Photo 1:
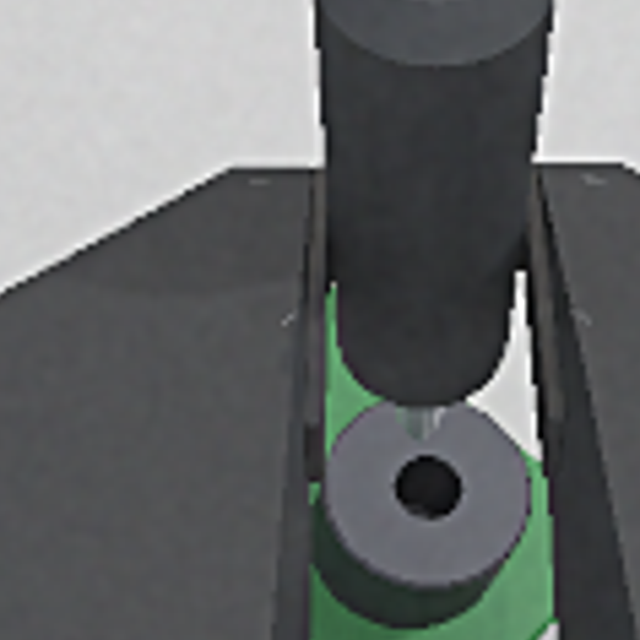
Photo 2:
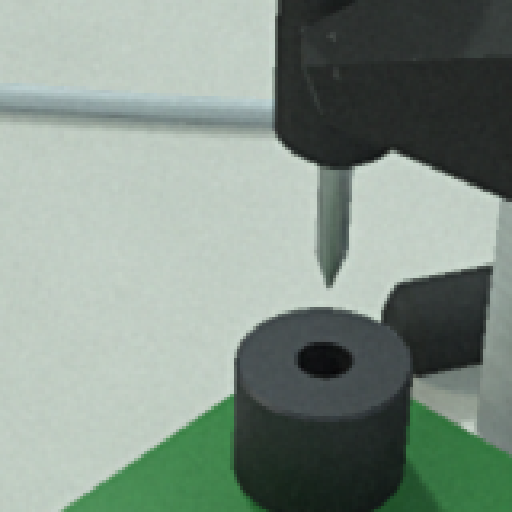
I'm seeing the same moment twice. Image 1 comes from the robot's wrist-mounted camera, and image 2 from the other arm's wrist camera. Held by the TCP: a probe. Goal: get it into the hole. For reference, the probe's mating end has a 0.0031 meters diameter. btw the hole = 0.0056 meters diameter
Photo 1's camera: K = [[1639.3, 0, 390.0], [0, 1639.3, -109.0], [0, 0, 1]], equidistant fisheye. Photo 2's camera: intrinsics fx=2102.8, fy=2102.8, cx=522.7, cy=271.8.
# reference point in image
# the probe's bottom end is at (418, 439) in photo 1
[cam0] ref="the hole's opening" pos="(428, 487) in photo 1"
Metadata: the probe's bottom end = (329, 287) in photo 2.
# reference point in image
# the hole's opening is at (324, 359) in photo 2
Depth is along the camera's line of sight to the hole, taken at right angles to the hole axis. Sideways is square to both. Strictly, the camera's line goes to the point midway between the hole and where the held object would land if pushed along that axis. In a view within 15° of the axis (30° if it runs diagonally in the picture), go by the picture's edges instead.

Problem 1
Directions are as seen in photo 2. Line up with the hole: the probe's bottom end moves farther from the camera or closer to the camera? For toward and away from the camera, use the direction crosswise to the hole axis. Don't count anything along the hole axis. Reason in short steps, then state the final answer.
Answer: Photo 2: tip at (329, 287), hole at (324, 359)
Photo 1: tip at (418, 439), hole at (428, 487)
Let g be the gap along the axis, d the offset away from photo 2's camera, and s the offset to the right in photo 2
s ≈ 0.1 mm
In photo 2 it looks 6.8 mm out along the axis: 0.77 g + 0.64 d = 6.8
In photo 1 it looks -2.1 mm across the axis (right is positive): 0.94 d + 0.35 s = -2.1
Solving: g = 10.7 mm, d = -2.3 mm
=> farther

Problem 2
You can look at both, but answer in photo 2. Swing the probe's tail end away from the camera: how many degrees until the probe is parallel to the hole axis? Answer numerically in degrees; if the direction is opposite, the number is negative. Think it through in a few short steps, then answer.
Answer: If it were straight, the probe would be seen about 53° from end-on
It's seen about 45° from end-on
Its tail end leans 53 - 45 = 8° closer to the camera, so its tip points farther from the camera
=> 8

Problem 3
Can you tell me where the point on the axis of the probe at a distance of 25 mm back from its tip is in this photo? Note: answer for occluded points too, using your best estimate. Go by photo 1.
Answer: (424, 295)

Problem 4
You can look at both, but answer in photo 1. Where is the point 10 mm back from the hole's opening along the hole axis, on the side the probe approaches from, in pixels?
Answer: (447, 444)

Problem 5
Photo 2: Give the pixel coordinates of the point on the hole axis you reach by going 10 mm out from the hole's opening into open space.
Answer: (328, 278)

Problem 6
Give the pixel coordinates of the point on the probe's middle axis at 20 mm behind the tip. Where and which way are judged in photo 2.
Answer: (338, 123)

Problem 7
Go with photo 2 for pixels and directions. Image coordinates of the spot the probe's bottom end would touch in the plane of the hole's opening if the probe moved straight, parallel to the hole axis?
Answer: (324, 375)

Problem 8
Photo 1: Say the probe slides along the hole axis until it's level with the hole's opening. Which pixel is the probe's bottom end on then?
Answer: (400, 486)
